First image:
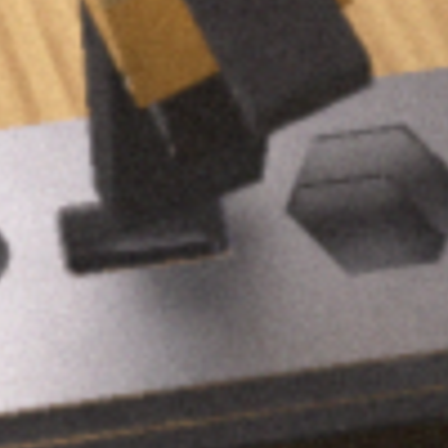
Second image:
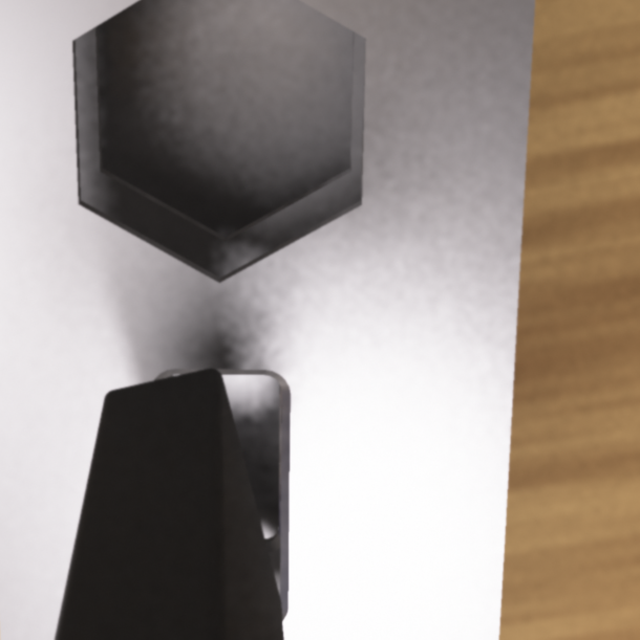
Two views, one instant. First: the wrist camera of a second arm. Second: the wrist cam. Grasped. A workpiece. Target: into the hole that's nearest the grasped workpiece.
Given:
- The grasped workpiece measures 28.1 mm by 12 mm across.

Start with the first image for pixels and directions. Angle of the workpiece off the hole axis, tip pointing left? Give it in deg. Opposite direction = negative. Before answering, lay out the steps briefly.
Tip at (177, 183)
10 mm back along its center line: (178, 155)
If it were straight, that would be at (180, 152)
The difference has a component of 1.8 px left
At about 5.95 px/mm, that's 1.8 / 5.95 = 0.3 mm
Its tail end leans asin(0.3 / 10) = 2° that way, so its tip points right
Answer: -2
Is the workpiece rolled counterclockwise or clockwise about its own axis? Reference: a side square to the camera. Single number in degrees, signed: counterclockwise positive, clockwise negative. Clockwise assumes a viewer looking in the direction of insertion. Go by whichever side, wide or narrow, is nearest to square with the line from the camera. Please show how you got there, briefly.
Across its tip, its midline runs from (107, 210) to (248, 156)
Square to the camera, that would run from (101, 181) to (254, 184)
So it's rolled about 25° counterclockwise
Answer: 25
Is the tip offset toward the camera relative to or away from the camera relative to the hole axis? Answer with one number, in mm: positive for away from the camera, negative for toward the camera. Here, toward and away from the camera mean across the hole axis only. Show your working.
The first image: tip at (177, 183), hole at (144, 230)
The second image: tip at (195, 501), hole at (221, 502)
Let g be the gap along the axis, d the offset away from the first image's camera, and s the offset to the right in the first image
s ≈ 5.2 mm
In the first image it looks 8.6 mm out along the axis: 0.49 g + 0.87 d - 0.02 s = 8.6
In the second image it looks -2.6 mm across the axis (right is positive): -0.99 d + 0.16 s = -2.6
Solving: g = 11.6 mm, d = 3.5 mm
Answer: 3.5
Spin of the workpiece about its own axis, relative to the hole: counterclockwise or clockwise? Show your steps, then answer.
Across its tip, its midline runs from (107, 210) to (248, 156)
Matched to the hole, that would run from (102, 195) to (253, 171)
So it's rolled about 13° counterclockwise
Answer: Counterclockwise
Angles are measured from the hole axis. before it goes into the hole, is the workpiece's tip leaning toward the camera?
no
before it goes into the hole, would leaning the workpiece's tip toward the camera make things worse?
no
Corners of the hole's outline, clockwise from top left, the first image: (58, 210), (218, 188), (231, 251), (69, 274)
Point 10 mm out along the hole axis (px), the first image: (146, 202)
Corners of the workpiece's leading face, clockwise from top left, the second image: (110, 394), (214, 371), (274, 602), (177, 622)
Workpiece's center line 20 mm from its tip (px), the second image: (191, 617)
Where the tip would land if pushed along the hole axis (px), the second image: (201, 453)
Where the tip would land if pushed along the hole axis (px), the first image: (174, 216)
